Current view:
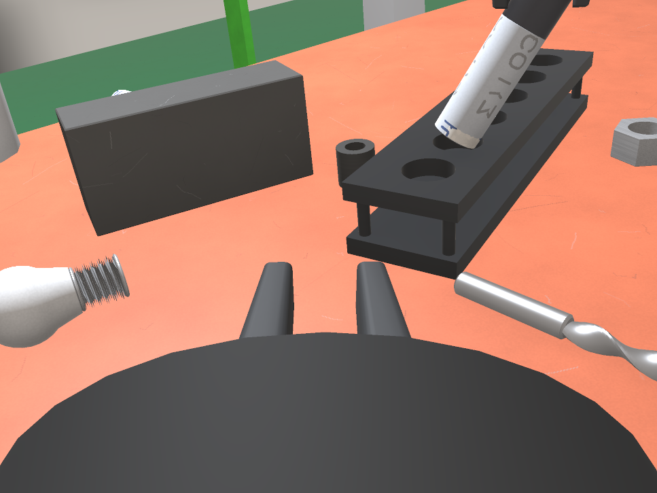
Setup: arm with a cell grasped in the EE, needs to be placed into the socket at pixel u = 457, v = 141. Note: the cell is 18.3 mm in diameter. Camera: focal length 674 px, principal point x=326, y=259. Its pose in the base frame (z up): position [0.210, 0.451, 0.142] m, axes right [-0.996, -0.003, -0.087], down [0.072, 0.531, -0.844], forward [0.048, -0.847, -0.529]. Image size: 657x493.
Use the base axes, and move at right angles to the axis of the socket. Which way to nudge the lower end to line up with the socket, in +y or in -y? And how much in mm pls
-y, 11.4 mm

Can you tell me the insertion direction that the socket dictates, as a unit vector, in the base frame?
[0.00, 0.00, -1.00]

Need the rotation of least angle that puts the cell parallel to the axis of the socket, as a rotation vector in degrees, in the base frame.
[-2, 32, 0]

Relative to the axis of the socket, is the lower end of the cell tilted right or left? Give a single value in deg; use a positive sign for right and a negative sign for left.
-31

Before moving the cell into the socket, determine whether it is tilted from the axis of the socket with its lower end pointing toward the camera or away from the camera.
toward

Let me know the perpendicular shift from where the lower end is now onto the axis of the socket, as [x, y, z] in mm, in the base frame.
[-3.2, -11.4, 0.0]

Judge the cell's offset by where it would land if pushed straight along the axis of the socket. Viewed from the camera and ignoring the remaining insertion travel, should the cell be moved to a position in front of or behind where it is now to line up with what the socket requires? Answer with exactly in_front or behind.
behind

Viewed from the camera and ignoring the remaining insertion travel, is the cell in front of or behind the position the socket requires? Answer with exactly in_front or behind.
in_front

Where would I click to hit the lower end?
x=454, y=136

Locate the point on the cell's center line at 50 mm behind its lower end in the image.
x=529, y=17

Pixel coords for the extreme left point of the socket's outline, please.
x=432, y=141

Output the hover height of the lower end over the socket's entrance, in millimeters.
7.0 mm

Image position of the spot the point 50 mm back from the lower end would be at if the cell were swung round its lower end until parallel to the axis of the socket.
x=456, y=2

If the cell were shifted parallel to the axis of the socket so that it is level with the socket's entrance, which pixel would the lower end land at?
x=454, y=152
